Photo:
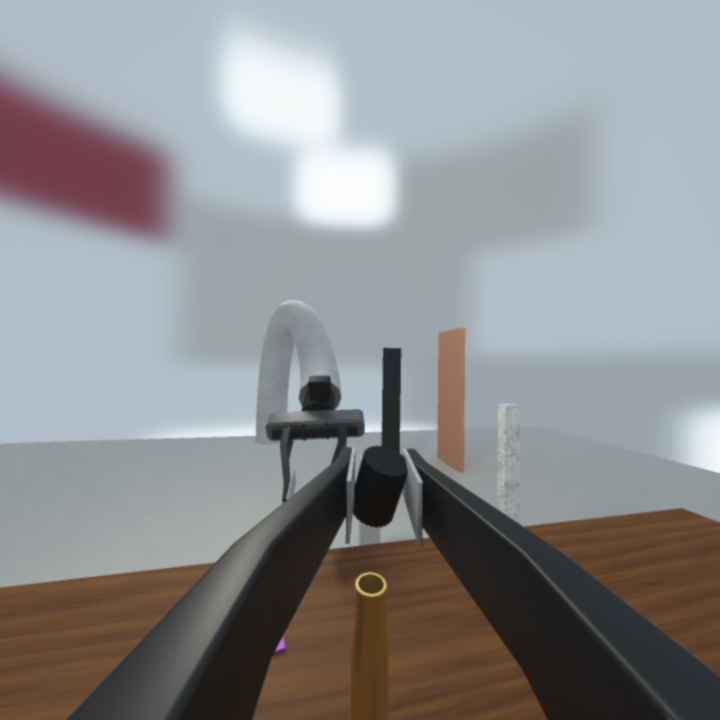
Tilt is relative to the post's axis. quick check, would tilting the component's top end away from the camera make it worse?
no
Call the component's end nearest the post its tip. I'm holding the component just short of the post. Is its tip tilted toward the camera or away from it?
Away from the camera.
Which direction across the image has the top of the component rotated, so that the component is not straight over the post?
Right
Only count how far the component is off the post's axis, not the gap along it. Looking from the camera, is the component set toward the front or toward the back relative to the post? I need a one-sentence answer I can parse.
It is set toward the front.
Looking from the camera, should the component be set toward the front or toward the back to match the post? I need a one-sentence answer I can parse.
It should be set toward the back.
